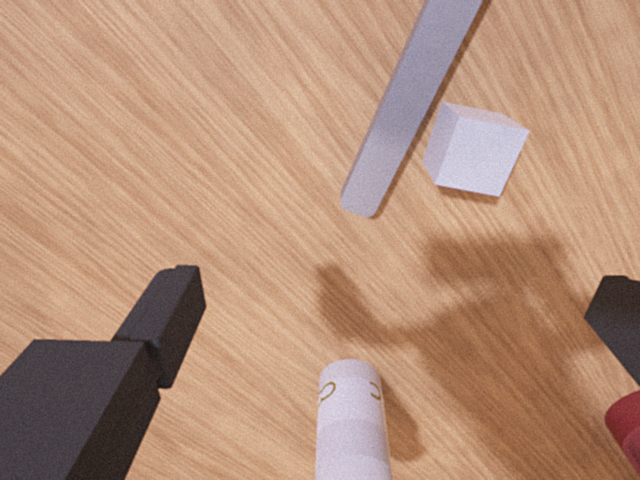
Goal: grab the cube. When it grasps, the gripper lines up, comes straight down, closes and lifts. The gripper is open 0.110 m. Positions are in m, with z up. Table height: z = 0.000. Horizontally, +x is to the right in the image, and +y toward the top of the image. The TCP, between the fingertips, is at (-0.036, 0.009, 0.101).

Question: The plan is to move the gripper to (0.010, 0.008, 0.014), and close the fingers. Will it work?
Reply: Yes
